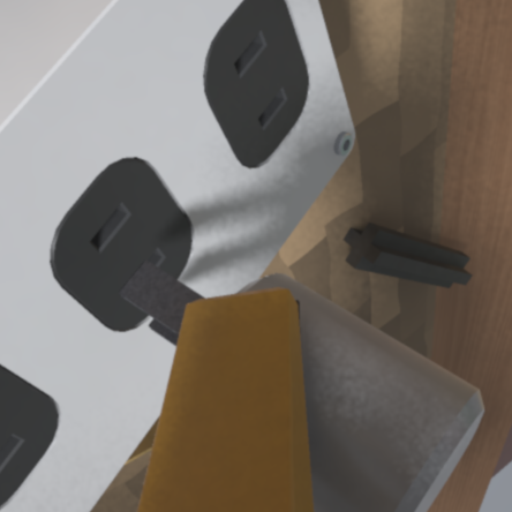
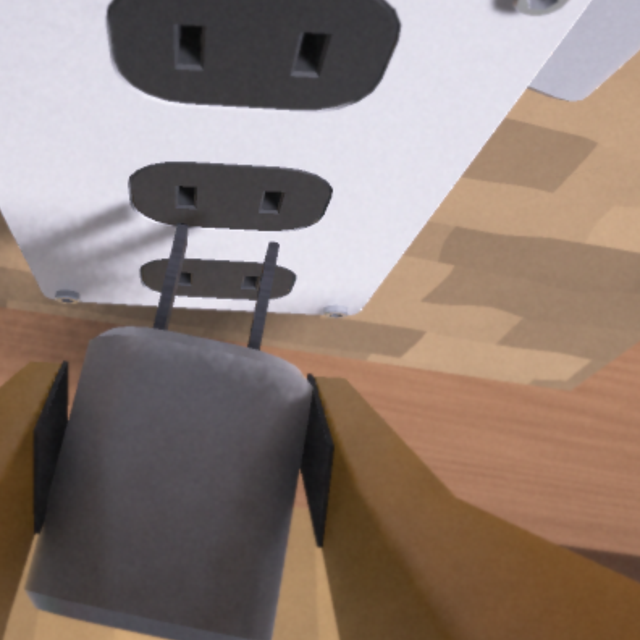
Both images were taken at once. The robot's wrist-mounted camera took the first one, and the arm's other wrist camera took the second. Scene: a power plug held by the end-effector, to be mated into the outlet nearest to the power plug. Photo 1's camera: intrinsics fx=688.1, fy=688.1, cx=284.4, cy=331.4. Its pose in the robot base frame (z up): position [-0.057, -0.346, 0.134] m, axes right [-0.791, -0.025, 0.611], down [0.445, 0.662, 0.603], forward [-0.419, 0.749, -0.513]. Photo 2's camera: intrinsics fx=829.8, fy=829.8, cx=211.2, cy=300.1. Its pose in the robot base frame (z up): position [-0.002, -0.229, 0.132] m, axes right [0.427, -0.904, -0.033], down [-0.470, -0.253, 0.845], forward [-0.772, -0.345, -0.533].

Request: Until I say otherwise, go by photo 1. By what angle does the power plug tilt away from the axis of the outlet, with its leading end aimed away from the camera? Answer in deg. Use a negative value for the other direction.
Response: -8
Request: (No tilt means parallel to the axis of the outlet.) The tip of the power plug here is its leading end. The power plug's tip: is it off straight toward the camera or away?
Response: Toward, by 8°.
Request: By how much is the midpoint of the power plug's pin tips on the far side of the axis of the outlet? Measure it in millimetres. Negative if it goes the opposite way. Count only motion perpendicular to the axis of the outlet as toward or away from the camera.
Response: -1.1
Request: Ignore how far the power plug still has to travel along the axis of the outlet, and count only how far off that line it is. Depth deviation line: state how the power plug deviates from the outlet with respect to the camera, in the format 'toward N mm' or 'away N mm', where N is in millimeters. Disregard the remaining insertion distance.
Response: toward 1.1 mm
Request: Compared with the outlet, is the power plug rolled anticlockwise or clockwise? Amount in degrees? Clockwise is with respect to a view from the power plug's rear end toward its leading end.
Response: 0°
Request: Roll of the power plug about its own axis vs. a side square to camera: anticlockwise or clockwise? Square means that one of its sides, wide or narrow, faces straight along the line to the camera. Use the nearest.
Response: Clockwise
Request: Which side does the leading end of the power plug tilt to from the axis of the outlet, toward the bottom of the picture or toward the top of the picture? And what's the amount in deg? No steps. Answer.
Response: 4° up
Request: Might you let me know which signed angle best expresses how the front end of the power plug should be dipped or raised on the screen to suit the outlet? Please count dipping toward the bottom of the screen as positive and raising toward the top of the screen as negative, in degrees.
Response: +4°
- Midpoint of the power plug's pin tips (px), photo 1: (147, 295)
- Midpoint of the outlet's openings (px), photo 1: (130, 250)
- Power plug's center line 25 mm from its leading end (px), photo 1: (274, 380)
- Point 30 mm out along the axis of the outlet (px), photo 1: (273, 325)
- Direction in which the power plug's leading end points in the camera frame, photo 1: [-0.80, -0.50, 0.34]
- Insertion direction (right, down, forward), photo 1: [-0.78, -0.41, 0.47]
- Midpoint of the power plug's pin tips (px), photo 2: (227, 240)
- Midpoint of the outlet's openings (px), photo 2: (228, 200)
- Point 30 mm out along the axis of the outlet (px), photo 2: (220, 400)
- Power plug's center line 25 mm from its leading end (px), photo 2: (190, 413)
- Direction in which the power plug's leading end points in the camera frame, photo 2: [0.20, -0.92, 0.33]
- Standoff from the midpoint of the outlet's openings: 8.4 mm
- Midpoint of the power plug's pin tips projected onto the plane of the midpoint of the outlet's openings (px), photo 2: (230, 185)
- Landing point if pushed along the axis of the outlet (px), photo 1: (111, 275)
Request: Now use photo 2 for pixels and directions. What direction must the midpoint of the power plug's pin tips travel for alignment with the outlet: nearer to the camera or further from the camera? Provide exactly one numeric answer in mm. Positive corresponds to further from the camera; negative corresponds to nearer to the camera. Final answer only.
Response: 5.2
